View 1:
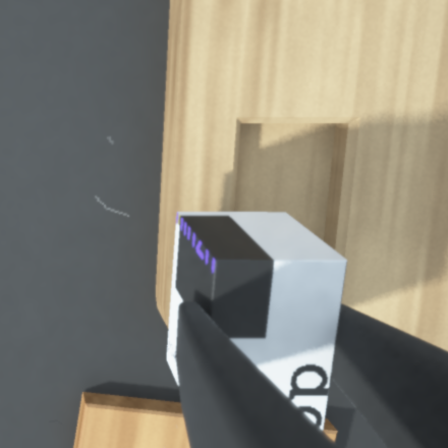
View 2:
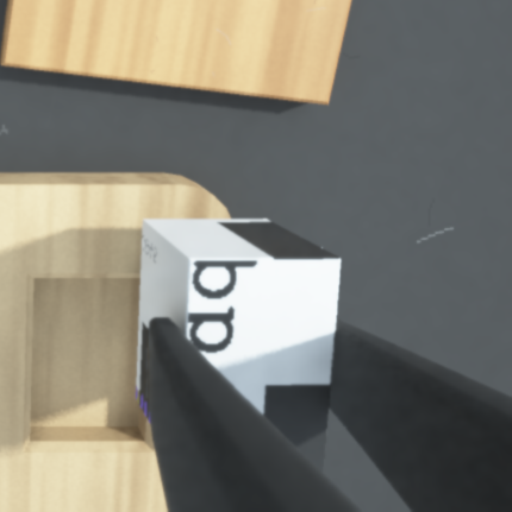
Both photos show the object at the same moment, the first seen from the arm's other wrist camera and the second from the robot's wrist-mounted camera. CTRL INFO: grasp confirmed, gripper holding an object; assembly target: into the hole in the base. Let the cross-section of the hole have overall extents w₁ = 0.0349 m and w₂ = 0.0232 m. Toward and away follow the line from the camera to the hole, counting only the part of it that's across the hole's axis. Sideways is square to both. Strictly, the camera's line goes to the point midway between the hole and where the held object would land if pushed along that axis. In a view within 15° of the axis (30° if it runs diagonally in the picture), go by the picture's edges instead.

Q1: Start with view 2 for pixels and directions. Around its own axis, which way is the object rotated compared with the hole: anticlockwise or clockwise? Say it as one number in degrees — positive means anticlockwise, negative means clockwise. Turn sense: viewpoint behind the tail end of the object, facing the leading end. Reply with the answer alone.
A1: 0

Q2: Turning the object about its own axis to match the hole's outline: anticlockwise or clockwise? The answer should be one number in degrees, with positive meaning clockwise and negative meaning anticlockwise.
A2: 0

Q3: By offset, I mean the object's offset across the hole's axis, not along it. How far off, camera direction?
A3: 4.6 mm too close to the camera.

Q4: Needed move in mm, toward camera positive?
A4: -4.6 mm

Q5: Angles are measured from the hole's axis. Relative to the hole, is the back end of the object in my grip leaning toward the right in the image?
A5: Yes

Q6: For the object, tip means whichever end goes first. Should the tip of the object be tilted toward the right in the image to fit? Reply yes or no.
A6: yes

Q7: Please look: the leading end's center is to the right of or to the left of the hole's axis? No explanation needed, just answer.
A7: Right

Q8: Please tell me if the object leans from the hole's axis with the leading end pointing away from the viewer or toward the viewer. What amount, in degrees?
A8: 2 deg away

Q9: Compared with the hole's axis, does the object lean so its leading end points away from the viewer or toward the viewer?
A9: Away
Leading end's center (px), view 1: [223, 287]
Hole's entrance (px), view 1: [290, 203]
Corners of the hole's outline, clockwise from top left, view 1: [243, 124], [352, 124], [335, 278], [231, 278]
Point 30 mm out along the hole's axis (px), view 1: [367, 248]
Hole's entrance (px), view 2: [92, 365]
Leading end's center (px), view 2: [199, 309]
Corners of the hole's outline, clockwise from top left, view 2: [34, 280], [156, 280], [147, 445], [30, 445]
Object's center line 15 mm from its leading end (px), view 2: [232, 342]
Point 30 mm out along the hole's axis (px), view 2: [129, 455]
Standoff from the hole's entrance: 9.5 mm
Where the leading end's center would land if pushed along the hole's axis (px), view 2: [182, 289]
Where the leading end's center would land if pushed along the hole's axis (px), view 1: [209, 270]

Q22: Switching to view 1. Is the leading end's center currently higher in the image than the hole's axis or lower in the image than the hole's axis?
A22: Lower

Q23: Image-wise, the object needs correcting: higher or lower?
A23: Higher
